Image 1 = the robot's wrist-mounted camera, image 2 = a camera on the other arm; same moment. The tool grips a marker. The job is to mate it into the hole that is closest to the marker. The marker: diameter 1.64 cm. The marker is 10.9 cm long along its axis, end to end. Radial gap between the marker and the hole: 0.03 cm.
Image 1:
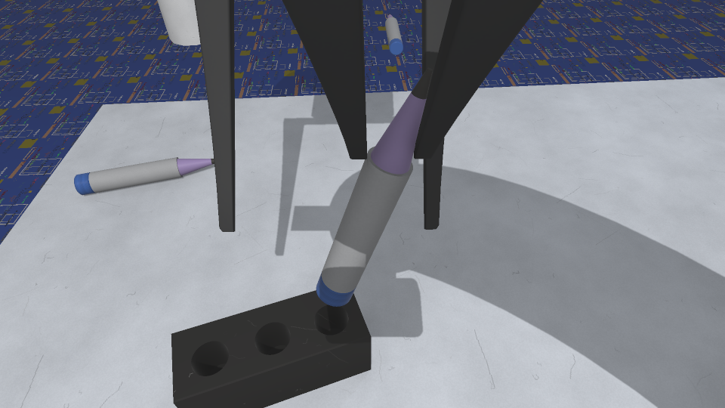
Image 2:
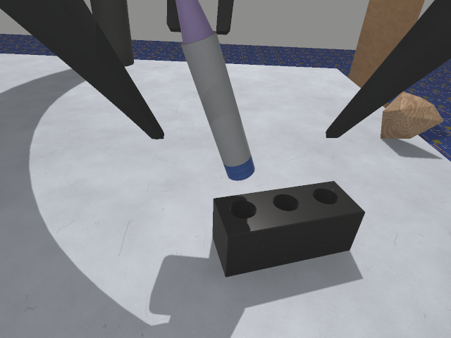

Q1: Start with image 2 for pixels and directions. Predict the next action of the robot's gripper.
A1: Swing the marker's back end 18° to the right and 4° further from the camera, pivoting on its leading end. Move the marker 2.9 mm to the right and 1.6 mm nearer to the camera. Then slide it straight in.
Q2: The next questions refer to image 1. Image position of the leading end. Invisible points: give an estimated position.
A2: (333, 292)
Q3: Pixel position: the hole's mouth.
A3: (331, 319)
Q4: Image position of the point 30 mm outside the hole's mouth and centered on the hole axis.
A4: (326, 283)
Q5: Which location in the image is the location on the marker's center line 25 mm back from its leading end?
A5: (349, 256)
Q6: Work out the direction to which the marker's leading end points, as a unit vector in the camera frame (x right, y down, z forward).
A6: [-0.30, 0.72, 0.63]
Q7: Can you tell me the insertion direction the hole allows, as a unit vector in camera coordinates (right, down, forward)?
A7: [0.02, 0.72, 0.70]
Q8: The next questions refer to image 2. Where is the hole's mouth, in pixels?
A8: (243, 209)
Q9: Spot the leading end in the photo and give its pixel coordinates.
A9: (241, 172)
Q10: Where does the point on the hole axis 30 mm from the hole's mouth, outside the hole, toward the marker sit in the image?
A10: (246, 168)
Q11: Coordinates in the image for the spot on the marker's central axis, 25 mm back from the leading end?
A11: (229, 136)
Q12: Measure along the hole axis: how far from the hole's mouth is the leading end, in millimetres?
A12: 25.9 mm
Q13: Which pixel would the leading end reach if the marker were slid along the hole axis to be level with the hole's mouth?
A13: (238, 206)
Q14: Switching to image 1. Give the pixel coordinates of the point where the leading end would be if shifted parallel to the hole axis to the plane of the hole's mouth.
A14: (336, 322)
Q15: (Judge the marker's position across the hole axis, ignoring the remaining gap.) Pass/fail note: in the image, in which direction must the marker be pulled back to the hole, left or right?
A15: Left
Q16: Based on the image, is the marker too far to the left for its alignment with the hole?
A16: No
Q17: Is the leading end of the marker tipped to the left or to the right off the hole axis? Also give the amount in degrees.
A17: 19° left
